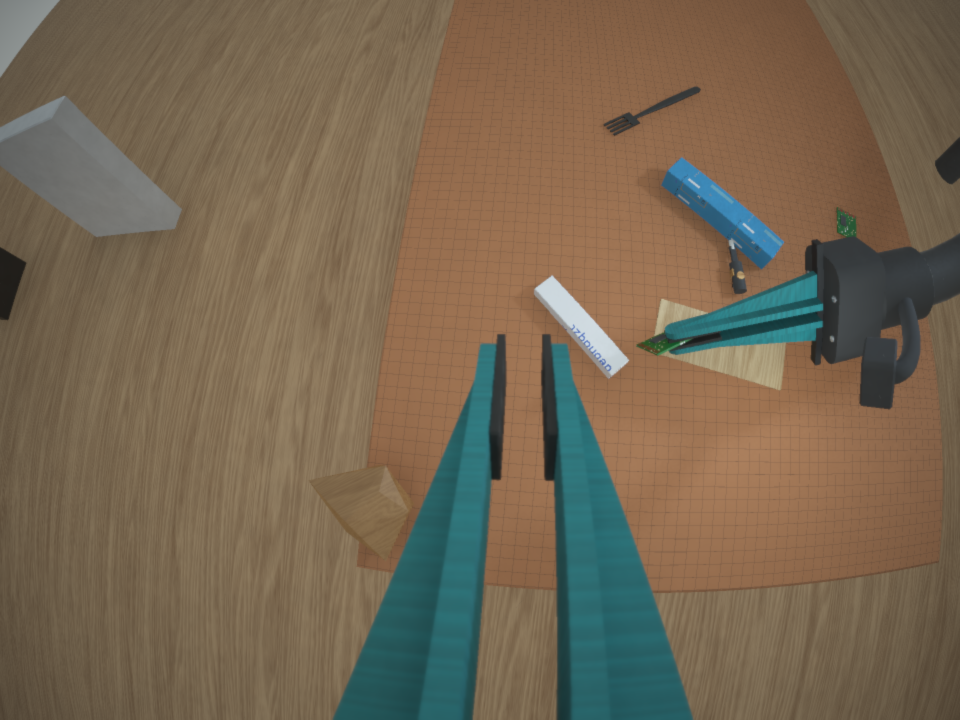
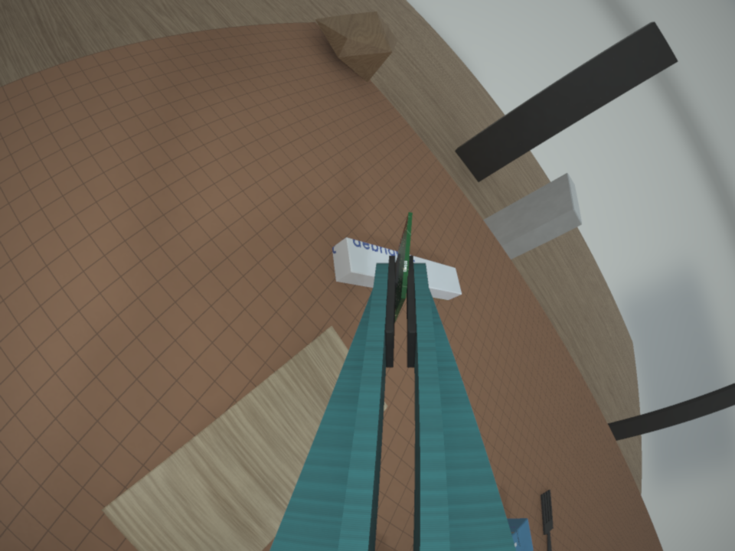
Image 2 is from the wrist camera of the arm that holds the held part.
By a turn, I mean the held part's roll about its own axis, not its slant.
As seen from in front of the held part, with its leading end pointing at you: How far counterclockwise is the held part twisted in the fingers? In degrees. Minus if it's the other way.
+9
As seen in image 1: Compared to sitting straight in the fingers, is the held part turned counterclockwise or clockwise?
Counterclockwise
